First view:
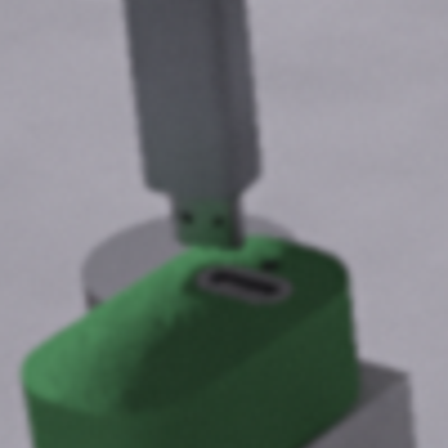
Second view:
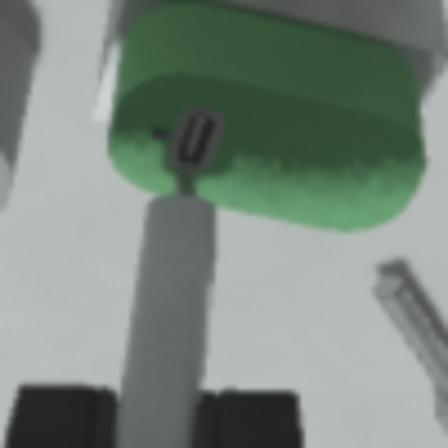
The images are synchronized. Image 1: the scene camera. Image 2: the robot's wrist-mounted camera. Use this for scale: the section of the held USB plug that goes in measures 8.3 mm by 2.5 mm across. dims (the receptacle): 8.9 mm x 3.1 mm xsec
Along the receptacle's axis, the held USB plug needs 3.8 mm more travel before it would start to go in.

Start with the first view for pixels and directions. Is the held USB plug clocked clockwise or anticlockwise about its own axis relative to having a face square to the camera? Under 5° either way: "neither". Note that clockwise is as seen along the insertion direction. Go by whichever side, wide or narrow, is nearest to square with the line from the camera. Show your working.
Across its tip, its midline runs from x=175, y=239 to x=246, y=248
Square to the camera, that would run from x=171, y=248 to x=249, y=240
So it's rolled about 28° clockwise
=> Clockwise
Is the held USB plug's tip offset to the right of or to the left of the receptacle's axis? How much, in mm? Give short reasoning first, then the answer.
Tip at x=210, y=244, receptacle at x=244, y=284
Gap along the axis ≈ 3.8 mm
Pushed straight in, it lands at x=214, y=276
Its miss has a component of 28.6 px to the left
Scale that way ≈ 9.61 px/mm
Offset = 28.6 / 9.61 = 3.0 mm
=> Left, 3.0 mm
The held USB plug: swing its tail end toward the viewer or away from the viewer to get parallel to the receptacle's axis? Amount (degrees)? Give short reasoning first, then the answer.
If it were straight, the held USB plug would be seen about 63° from end-on
It's seen about 65° from end-on
Its tail end leans 65 - 63 = 2° away from the viewer, so its tip points toward the viewer
=> Toward, 2°
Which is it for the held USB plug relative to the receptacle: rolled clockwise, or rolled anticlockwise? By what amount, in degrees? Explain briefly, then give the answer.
Across its tip, its midline runs from x=175, y=239 to x=246, y=248
Matched to the receptacle, that would run from x=180, y=236 to x=240, y=252
So it's rolled about 14° anticlockwise
=> Anticlockwise, 14°
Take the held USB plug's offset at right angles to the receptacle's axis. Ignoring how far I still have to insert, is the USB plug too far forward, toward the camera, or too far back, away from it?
It's too far back.
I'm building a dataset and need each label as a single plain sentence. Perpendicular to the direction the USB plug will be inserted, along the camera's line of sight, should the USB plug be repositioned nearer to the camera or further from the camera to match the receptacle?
It should be repositioned nearer to the camera.
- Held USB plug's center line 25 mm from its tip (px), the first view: x=186, y=17
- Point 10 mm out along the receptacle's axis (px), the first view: x=233, y=197
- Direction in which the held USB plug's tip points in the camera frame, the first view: [0.05, 0.86, 0.51]
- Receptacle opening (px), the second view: x=195, y=140
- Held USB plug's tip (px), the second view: x=187, y=185
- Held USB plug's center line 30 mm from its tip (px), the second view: x=163, y=386
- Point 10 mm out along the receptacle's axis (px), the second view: x=191, y=200
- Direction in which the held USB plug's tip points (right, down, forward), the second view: [0.09, -0.85, 0.51]
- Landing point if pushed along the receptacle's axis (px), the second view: x=188, y=163
